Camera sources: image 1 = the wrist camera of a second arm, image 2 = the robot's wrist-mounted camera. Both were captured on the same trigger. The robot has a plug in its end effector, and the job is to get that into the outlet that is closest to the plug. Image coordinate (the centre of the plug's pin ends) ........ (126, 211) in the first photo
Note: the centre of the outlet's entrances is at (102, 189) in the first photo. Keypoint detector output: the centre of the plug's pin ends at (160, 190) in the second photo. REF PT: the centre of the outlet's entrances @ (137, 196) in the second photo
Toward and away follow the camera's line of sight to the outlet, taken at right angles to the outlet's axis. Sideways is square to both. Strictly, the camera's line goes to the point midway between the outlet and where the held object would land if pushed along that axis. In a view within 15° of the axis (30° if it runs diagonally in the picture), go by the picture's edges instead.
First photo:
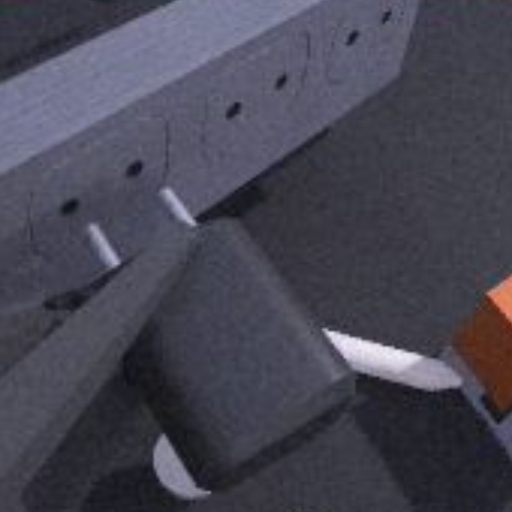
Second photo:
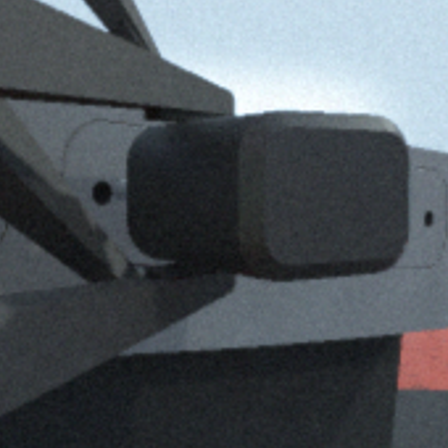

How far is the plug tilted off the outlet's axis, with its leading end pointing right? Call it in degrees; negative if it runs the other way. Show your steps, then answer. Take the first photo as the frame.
Leading end at (126, 211)
50 mm back along its center line: (247, 390)
If it were straight, that would be at (280, 368)
The difference has a component of 39.5 px left
At about 5.19 px/mm, that's 39.5 / 5.19 = 7.6 mm
Its rear end leans asin(7.6 / 50) = 9° that way, so its leading end points right
=> 9
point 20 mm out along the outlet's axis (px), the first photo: (156, 243)
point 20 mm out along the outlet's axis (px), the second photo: (190, 198)
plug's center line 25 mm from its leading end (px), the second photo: (217, 192)
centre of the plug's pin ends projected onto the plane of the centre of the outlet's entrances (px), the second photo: (136, 189)
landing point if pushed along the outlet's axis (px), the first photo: (101, 186)
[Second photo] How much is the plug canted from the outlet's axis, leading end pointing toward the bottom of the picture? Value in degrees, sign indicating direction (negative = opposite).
0
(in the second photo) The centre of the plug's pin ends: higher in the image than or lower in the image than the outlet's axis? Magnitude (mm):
higher, 1.4 mm
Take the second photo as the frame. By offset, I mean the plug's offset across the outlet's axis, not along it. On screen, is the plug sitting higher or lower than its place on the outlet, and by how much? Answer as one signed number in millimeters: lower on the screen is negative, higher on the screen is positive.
+1.4 mm
